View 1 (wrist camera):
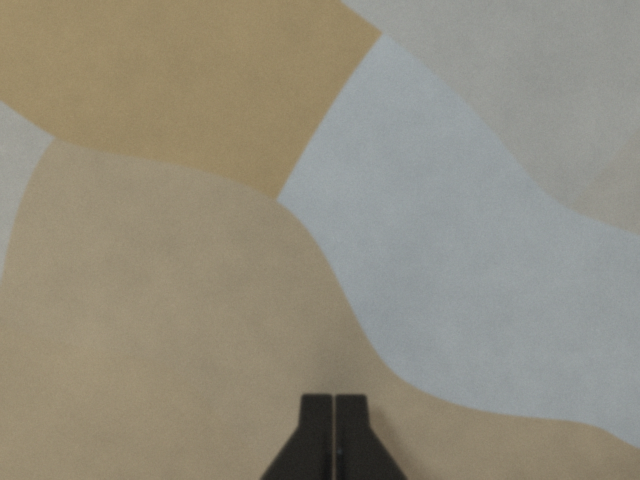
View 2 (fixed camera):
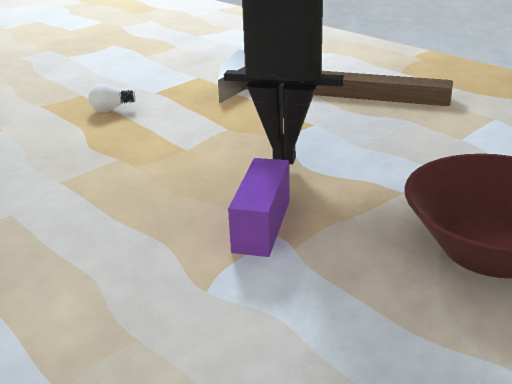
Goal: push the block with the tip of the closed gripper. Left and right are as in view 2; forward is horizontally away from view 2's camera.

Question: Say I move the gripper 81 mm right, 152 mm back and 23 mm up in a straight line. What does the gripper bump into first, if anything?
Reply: The bowl
